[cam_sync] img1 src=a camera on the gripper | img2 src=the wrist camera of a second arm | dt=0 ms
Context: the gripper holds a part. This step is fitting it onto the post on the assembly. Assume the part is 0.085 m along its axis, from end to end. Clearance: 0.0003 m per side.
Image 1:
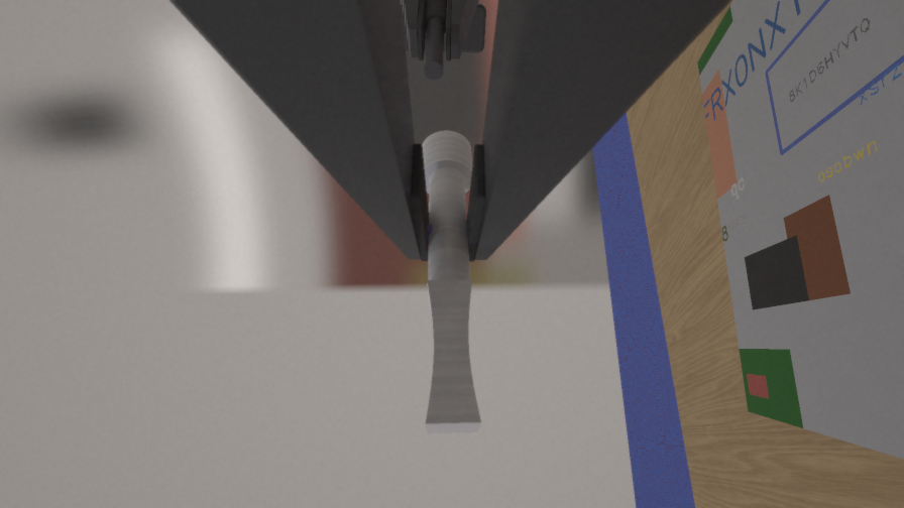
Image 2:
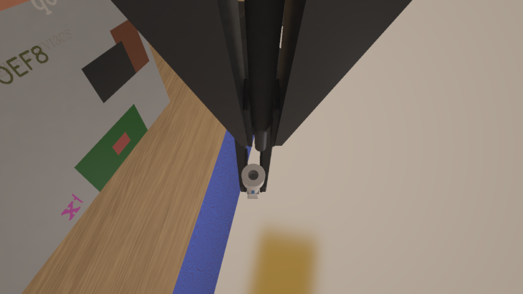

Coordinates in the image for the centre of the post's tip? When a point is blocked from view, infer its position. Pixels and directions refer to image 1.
(433, 71)
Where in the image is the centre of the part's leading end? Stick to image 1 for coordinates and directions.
(446, 150)
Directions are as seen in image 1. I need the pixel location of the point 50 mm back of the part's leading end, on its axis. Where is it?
(449, 282)
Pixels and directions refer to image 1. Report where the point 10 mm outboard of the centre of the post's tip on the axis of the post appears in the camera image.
(432, 88)
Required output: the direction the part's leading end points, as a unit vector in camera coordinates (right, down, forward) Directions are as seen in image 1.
[-0.03, -0.83, 0.56]
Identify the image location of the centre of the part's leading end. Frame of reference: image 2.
(253, 174)
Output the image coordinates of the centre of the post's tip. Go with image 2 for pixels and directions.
(260, 146)
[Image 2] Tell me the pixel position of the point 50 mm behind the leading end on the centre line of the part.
(253, 187)
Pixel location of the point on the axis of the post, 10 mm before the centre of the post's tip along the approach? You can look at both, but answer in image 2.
(260, 151)
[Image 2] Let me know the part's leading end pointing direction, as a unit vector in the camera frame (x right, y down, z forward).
[0.04, -0.35, -0.94]
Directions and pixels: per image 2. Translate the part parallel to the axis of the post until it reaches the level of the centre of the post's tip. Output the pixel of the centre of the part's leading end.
(252, 162)
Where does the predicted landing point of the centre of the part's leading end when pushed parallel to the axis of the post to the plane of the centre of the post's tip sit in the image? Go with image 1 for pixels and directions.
(446, 97)
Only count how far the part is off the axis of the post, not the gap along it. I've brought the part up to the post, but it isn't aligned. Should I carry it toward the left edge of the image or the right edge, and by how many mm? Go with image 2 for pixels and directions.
The right edge, 4.8 mm
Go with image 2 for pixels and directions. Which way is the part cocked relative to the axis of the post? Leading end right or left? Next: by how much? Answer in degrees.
right, 1°
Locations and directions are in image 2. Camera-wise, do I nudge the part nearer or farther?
farther
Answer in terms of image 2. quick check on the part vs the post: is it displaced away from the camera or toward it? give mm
toward the camera, 10.1 mm
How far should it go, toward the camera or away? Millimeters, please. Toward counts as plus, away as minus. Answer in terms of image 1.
+10.1 mm
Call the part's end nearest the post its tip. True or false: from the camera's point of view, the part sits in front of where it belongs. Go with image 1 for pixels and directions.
False
